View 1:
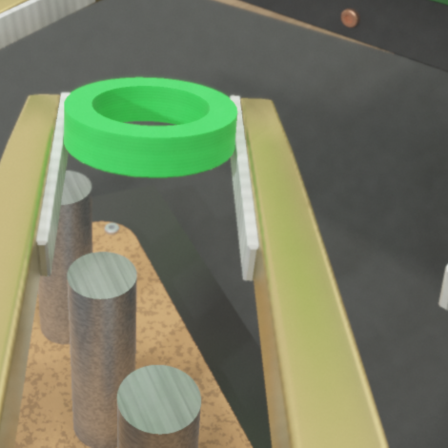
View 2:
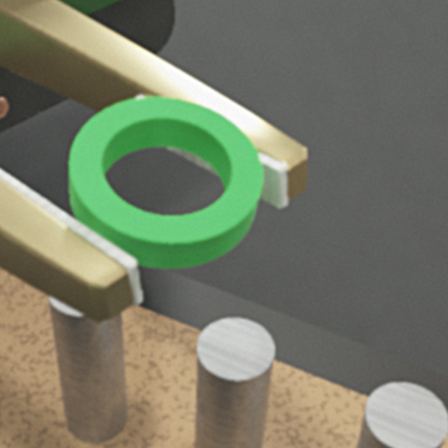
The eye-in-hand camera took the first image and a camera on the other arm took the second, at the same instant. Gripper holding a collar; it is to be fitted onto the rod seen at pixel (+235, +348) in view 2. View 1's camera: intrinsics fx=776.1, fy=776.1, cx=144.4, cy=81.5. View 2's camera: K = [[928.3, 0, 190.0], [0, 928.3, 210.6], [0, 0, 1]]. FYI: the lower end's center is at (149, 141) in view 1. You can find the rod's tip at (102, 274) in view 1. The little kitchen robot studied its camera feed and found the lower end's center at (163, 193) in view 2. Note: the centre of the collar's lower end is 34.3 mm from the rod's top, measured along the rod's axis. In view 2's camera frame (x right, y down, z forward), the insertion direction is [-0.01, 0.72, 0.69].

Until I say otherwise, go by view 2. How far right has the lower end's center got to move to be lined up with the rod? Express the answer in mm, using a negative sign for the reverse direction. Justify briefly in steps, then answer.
Lower end at (163, 193), rod at (235, 348)
Gap along the axis ≈ 34.3 mm
Pushed straight on, it lands at (164, 344)
Its miss has a component of 71.2 px left
Scale that way ≈ 5.97 px/mm
Offset = 71.2 / 5.97 = 11.9 mm
Final answer: 11.9
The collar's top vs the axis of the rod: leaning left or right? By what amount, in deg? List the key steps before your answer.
Lower end at (163, 193)
10 mm back along its center line: (169, 145)
If it were straight, that would be at (163, 138)
The difference has a component of 7.1 px right
At about 7.43 px/mm, that's 7.1 / 7.43 = 1.0 mm
Its top leans asin(1.0 / 10) = 6° that way, so its lower end points left
Final answer: 6° right
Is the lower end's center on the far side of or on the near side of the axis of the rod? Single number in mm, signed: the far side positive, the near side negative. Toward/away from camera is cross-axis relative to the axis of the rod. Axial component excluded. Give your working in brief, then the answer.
View 2: lower end at (163, 193), rod at (235, 348)
View 1: lower end at (149, 141), rod at (102, 274)
Let g be the gap along the axis, d the offset away from view 2's camera, and s the offset to the right in view 2
s ≈ -11.9 mm
In view 2 it looks 20.8 mm out along the axis: 0.62 g + 0.79 d + 0.05 s = 20.8
In view 1 it looks 19.8 mm out along the axis: 0.75 g - 0.43 d + 0.5 s = 19.8
Solving: g = 34.4 mm, d = 0.1 mm
Final answer: 0.1
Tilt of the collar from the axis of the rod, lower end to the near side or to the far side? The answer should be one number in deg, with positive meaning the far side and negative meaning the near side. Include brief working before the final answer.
If it were straight, the collar would be seen about 47° from end-on
It's seen about 40° from end-on
Its top leans 47 - 40 = 7° to the near side, so its lower end points to the far side
Final answer: 7
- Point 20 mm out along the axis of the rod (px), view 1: (100, 185)
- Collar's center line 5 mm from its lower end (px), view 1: (150, 111)
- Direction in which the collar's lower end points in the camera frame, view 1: [-0.04, 0.95, 0.31]
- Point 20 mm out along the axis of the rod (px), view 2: (242, 266)
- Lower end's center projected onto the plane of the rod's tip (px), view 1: (146, 308)
